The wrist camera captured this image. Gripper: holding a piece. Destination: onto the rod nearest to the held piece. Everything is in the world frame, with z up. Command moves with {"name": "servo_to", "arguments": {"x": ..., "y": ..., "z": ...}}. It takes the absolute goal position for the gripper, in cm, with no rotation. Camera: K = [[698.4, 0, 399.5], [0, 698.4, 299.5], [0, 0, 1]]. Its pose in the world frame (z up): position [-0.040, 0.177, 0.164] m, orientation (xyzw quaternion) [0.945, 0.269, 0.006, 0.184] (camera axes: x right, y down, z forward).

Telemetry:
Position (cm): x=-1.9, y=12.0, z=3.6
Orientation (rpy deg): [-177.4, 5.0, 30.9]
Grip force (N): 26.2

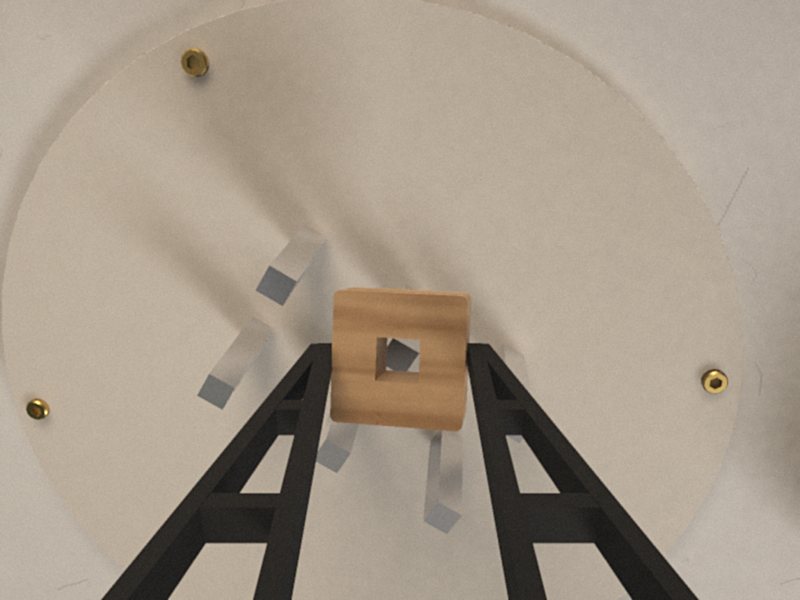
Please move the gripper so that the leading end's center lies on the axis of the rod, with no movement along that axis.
{"name": "servo_to", "arguments": {"x": -1.9, "y": 11.5, "z": 3.6}}

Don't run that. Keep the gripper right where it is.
{"name": "servo_to", "arguments": {"x": -1.9, "y": 12.0, "z": 3.6}}

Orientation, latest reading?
[-177.4, 5.0, 30.9]
